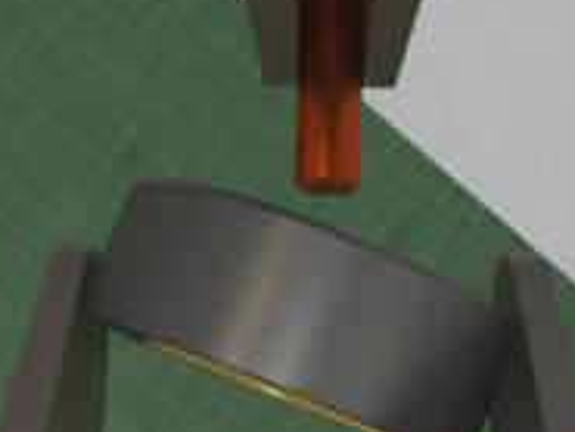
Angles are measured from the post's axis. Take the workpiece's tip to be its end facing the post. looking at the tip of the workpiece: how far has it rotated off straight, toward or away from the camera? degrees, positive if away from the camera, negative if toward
-2°

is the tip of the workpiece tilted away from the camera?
no

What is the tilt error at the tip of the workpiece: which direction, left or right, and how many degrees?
Right, 21°

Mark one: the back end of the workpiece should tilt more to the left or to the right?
right

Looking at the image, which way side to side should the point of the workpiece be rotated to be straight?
Left

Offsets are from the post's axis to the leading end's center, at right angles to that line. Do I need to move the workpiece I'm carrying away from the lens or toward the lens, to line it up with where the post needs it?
I need to move it away from the lens.

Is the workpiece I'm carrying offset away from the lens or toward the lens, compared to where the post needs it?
It's offset toward the lens.
